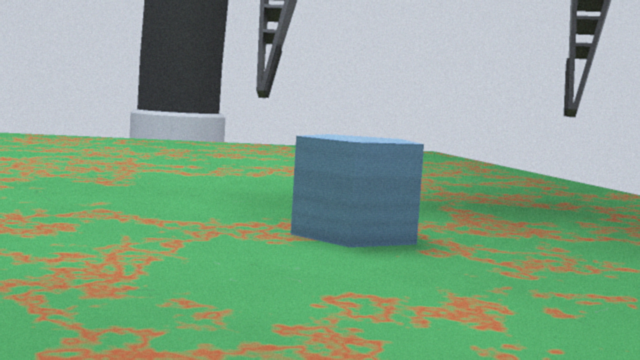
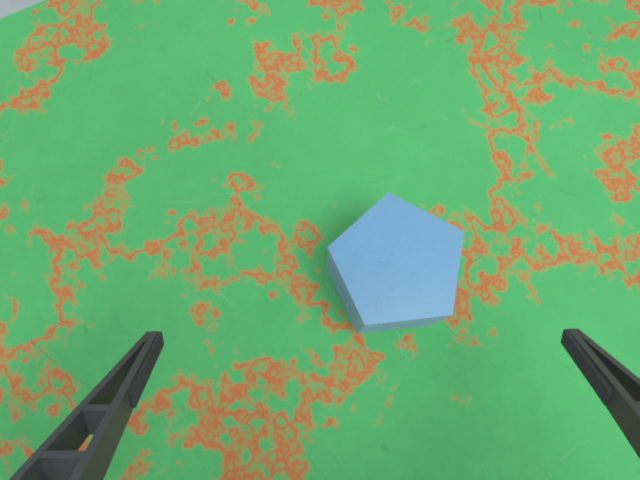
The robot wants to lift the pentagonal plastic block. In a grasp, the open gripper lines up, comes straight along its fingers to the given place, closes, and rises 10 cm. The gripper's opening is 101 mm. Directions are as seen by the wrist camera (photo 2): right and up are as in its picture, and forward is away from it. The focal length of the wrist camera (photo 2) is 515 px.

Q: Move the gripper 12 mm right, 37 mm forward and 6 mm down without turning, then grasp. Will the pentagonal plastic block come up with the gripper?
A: No.

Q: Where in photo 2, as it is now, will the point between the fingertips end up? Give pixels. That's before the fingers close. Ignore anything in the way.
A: (388, 332)

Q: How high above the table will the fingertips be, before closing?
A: 7 mm

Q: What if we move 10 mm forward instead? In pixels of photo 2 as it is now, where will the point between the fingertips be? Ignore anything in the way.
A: (359, 329)
